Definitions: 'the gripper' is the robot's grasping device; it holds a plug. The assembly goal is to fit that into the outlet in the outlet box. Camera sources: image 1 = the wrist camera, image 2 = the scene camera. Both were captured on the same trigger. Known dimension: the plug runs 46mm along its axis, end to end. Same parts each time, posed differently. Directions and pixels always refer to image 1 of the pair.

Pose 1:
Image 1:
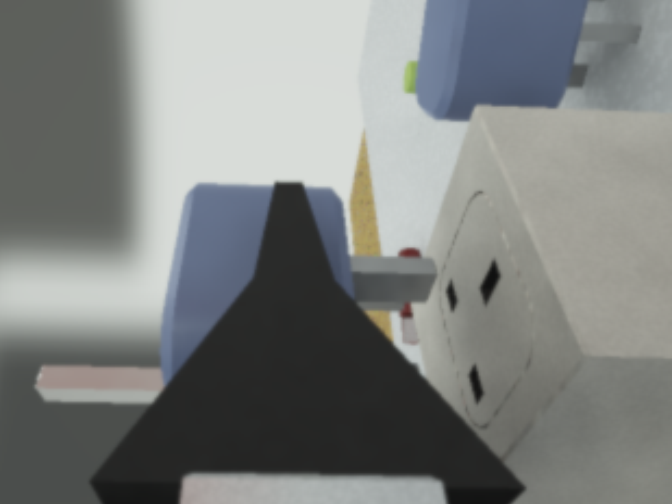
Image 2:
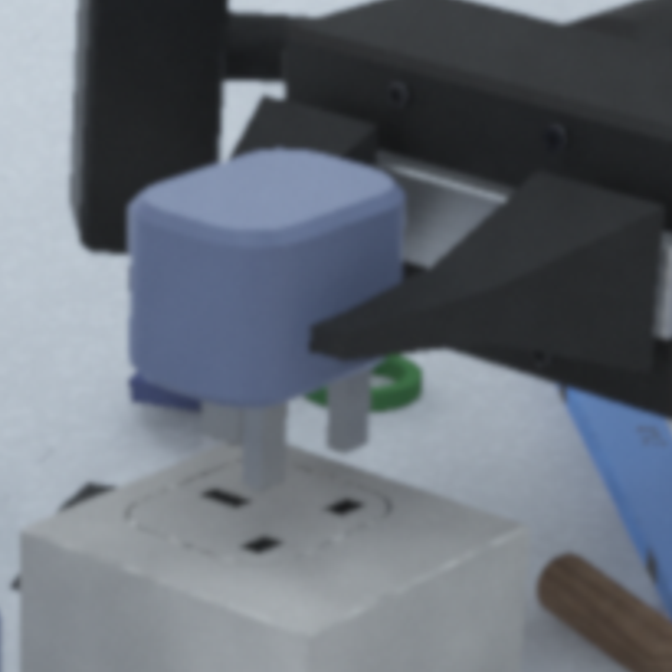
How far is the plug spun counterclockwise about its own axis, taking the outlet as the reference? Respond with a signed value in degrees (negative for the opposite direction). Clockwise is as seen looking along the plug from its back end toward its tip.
0.0

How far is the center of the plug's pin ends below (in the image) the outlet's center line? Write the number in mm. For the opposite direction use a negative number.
0

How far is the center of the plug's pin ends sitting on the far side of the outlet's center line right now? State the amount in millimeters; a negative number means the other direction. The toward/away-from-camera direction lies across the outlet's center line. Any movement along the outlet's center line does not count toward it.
0

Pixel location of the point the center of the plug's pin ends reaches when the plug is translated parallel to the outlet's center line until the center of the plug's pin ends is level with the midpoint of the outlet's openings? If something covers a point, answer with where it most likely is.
(477,308)

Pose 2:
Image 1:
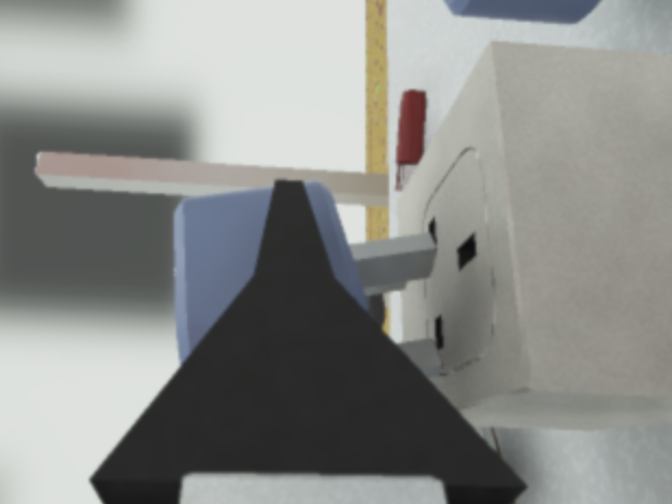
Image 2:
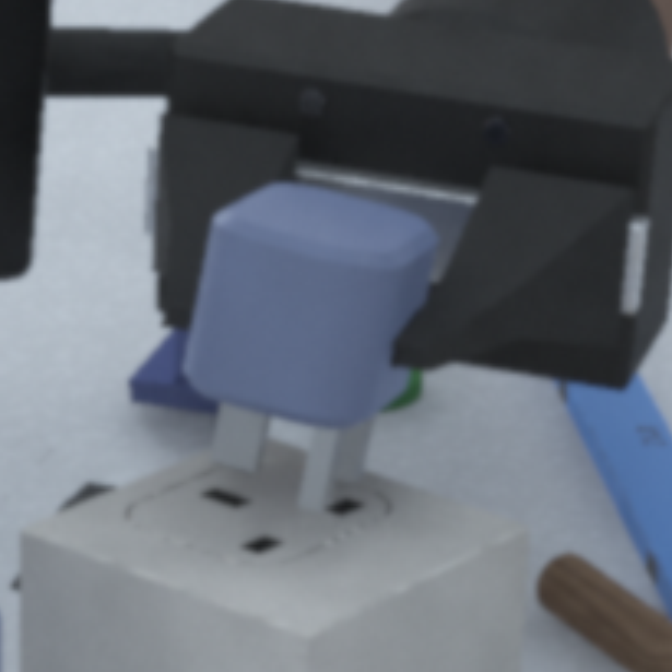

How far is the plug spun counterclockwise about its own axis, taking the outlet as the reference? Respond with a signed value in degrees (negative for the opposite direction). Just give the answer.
22.7

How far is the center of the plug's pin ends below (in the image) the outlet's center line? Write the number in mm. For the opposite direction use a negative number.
3

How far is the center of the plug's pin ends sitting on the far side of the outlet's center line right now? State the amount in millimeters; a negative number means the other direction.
0

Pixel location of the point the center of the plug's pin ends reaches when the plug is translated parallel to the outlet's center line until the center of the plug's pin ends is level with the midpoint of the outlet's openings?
(451,283)

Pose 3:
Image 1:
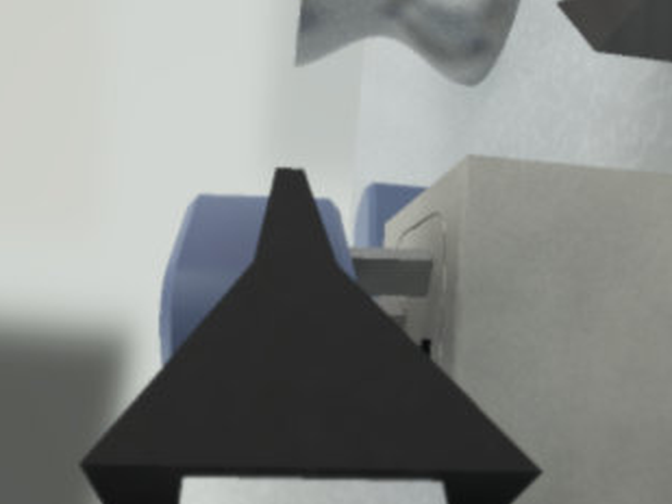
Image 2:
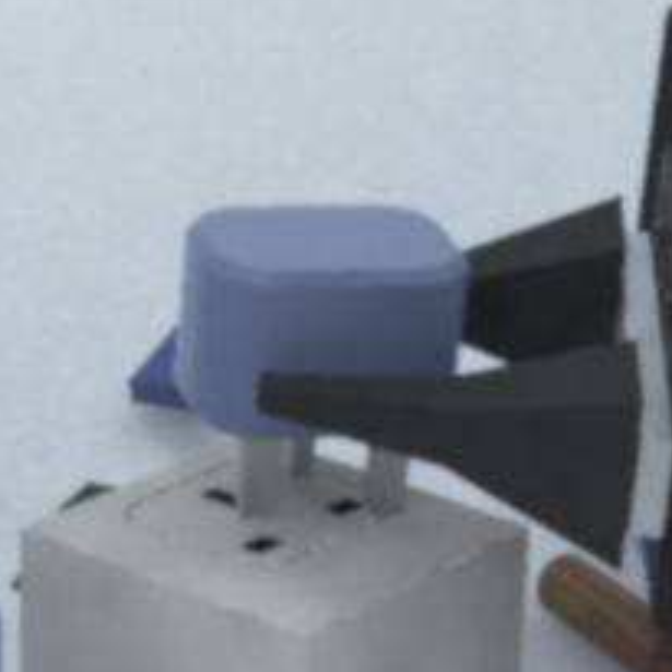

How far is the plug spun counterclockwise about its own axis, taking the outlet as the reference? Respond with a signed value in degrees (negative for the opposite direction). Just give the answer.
-36.7

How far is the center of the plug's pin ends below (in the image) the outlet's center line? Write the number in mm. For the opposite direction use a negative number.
1

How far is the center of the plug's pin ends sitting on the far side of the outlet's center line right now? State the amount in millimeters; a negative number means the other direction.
-11

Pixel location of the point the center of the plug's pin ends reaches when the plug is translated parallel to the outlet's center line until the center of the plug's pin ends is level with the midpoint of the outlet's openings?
(427,307)

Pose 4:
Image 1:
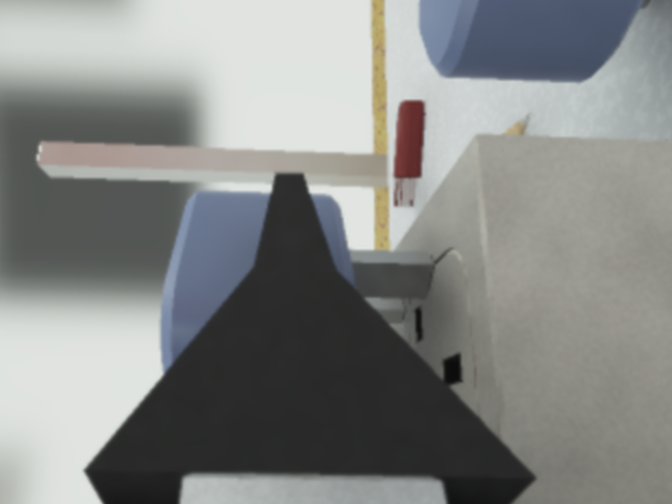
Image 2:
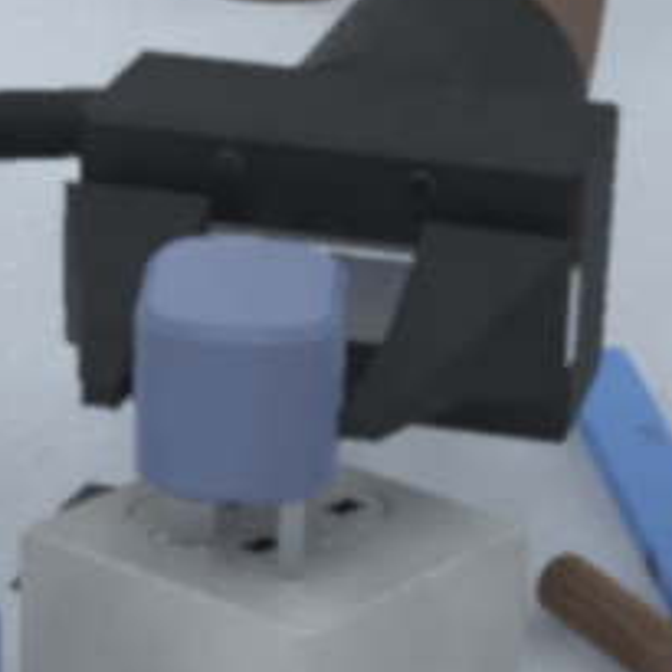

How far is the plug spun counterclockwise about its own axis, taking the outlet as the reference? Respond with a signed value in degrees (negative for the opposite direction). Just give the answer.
36.2

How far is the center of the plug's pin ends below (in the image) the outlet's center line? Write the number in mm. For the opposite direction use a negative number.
-12

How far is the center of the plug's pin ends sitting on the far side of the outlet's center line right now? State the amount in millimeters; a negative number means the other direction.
9

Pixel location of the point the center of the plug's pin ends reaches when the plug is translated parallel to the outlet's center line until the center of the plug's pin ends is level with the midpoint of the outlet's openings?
(422,306)

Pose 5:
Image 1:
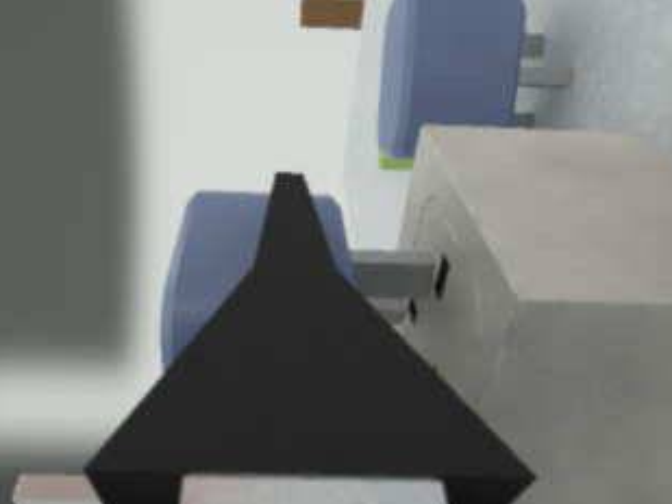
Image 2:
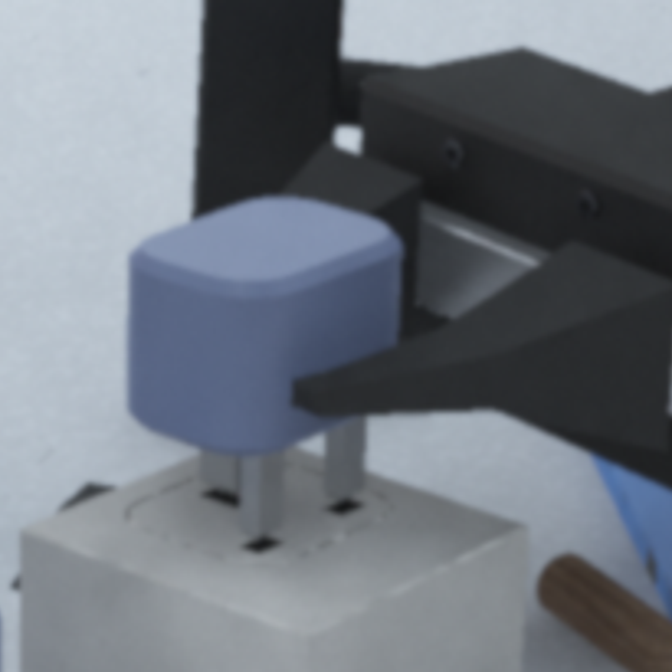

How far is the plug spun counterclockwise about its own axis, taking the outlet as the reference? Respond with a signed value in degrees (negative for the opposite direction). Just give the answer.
0.0

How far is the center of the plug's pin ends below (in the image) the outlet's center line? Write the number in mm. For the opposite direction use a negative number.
0

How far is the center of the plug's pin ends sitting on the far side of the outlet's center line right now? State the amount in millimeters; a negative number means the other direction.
0

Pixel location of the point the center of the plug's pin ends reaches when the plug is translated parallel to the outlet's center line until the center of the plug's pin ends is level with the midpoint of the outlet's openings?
(433,307)
